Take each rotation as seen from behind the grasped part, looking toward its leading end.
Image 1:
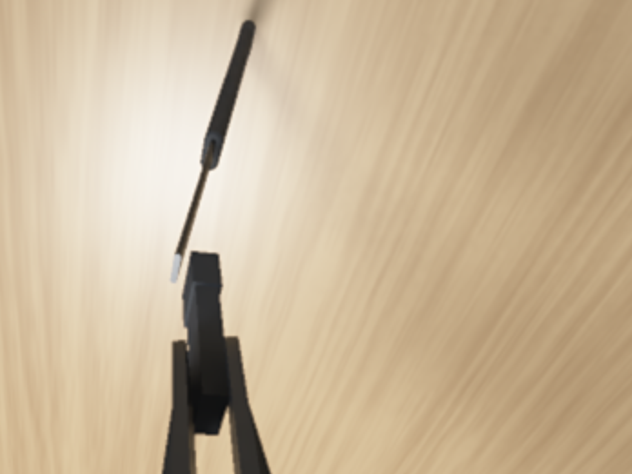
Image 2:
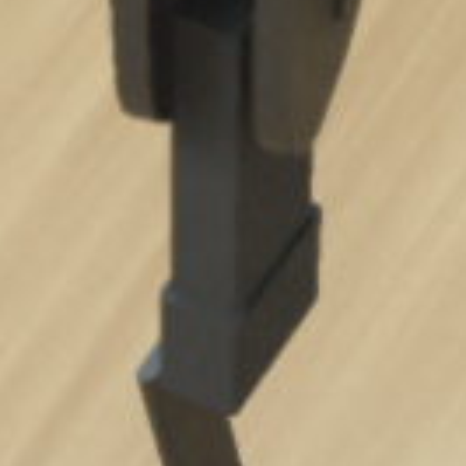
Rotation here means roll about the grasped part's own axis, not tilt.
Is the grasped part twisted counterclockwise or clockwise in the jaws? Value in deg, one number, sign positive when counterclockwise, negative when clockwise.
-13

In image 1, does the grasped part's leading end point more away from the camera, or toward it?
Away

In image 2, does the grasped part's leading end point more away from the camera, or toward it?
Away
